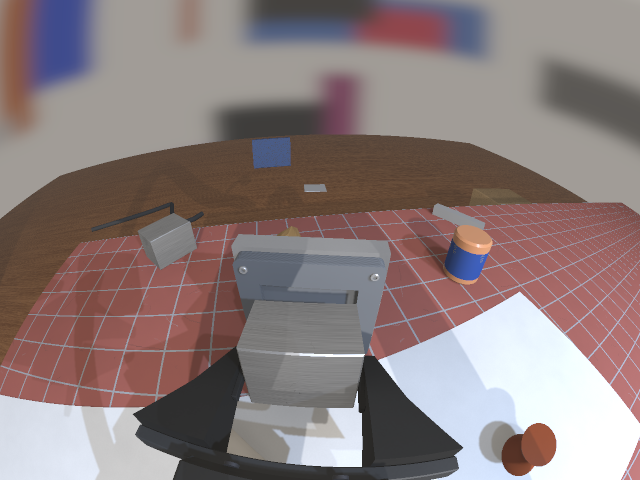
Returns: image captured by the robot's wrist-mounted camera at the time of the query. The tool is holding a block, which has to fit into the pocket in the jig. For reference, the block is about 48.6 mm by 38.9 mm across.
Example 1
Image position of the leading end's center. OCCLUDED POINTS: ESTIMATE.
[305, 332]

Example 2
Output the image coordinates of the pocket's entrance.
[308, 314]

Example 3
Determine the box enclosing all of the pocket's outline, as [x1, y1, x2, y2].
[259, 284, 358, 338]

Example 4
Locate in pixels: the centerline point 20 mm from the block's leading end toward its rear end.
[302, 360]

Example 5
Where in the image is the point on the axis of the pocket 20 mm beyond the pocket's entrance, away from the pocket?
[305, 344]

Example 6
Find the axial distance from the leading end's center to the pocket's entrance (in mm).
12.4

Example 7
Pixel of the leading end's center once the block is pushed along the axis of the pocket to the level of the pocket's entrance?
[307, 314]

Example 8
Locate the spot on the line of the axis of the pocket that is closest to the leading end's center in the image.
[306, 332]

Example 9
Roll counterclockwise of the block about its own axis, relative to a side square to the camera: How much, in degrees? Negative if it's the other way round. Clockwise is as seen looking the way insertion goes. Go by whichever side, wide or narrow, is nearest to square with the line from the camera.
+5

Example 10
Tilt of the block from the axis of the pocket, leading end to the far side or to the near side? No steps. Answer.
far side
